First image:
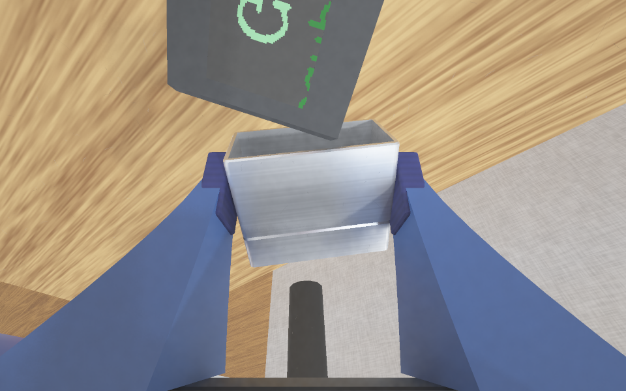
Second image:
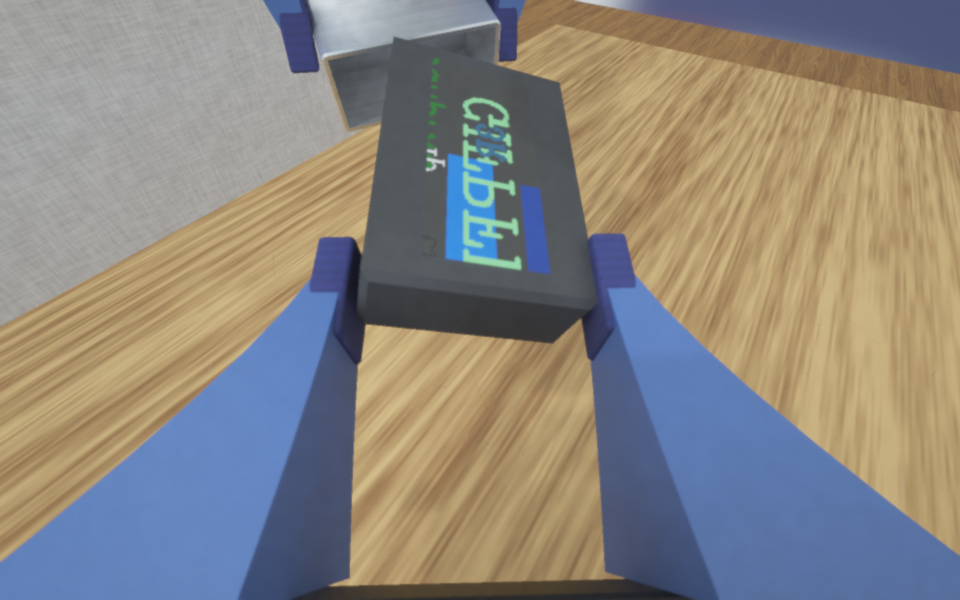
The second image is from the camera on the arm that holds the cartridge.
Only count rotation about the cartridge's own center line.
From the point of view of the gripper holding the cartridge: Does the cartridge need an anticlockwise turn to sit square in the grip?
yes
